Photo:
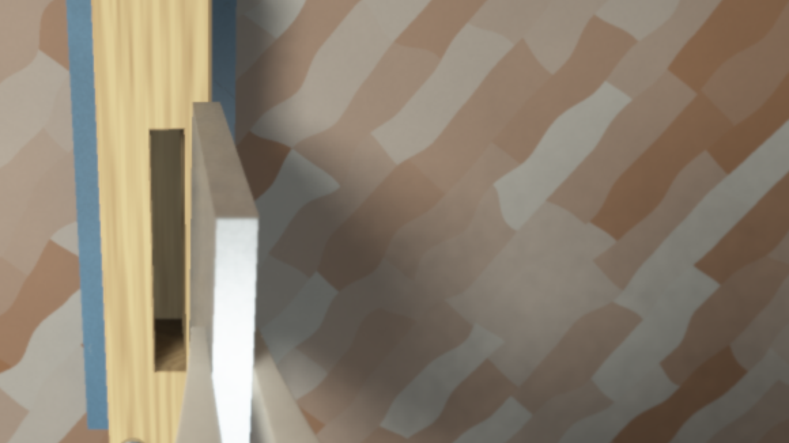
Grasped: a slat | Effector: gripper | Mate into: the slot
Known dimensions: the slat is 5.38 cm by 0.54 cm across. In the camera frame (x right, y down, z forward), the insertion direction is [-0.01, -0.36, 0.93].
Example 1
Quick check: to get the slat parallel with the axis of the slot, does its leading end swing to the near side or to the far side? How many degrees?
0°

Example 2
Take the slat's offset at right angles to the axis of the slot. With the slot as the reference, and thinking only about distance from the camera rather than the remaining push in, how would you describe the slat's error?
Closer to the camera than the target

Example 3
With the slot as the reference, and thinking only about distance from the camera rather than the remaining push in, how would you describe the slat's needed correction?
Further from the camera
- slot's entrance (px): (169, 256)
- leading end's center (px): (203, 229)
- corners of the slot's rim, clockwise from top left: (149, 130), (184, 129), (186, 372), (154, 372)
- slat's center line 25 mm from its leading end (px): (210, 272)
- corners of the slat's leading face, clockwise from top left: (192, 101), (219, 101), (213, 346), (189, 346)
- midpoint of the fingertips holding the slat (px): (223, 349)
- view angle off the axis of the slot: 20°
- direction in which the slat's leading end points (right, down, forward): [0.00, -0.36, 0.93]
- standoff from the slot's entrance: 4 mm
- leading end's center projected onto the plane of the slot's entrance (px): (202, 224)
